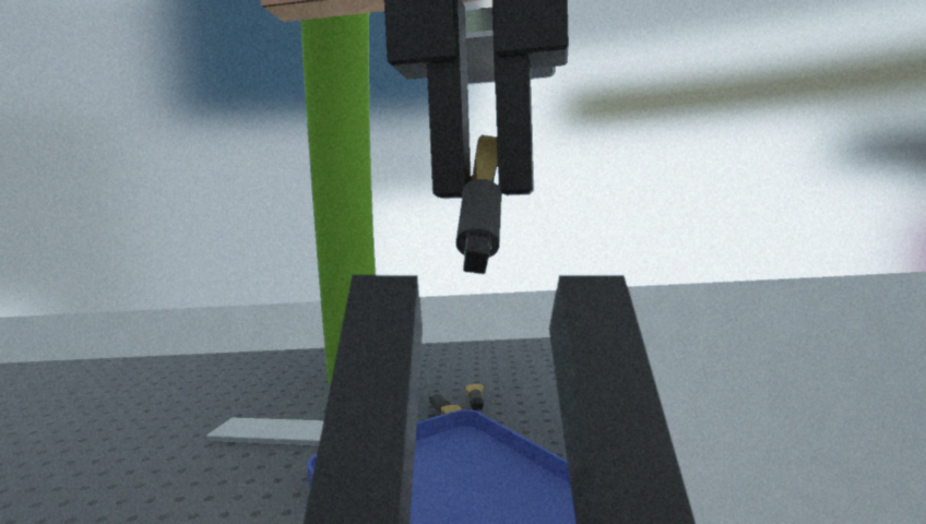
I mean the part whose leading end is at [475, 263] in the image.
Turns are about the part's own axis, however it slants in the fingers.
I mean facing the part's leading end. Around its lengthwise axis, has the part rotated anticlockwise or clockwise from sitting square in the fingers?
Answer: clockwise
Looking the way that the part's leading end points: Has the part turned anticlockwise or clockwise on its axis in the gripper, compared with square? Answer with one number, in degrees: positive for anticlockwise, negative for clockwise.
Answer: 14
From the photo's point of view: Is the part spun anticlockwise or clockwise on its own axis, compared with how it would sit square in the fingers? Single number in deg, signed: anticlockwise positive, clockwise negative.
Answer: -14
